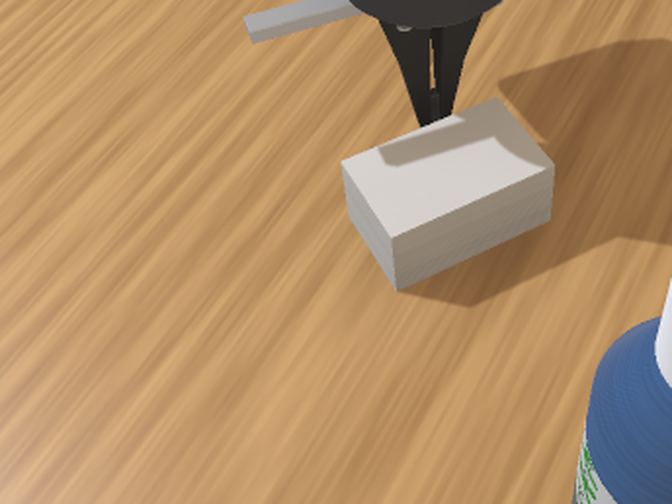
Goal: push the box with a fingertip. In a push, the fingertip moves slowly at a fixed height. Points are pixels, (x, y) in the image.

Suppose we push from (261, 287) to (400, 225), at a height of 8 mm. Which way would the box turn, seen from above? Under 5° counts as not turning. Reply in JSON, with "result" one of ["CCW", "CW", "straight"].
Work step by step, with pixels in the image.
In the image, it goes mostly right.
The center of mass is at (447, 191). Projected to the push's height, it's at (448, 205).
The push's line passes through the center of mass.
Pushing right, through the center of mass, slides it with almost no turn.
Answer: {"result": "straight"}
